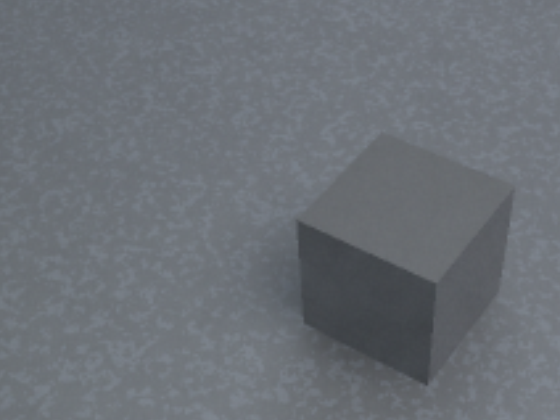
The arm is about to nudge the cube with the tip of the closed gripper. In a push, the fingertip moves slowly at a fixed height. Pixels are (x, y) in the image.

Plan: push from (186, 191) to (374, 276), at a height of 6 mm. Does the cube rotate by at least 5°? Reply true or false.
false

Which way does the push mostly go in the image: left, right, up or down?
right
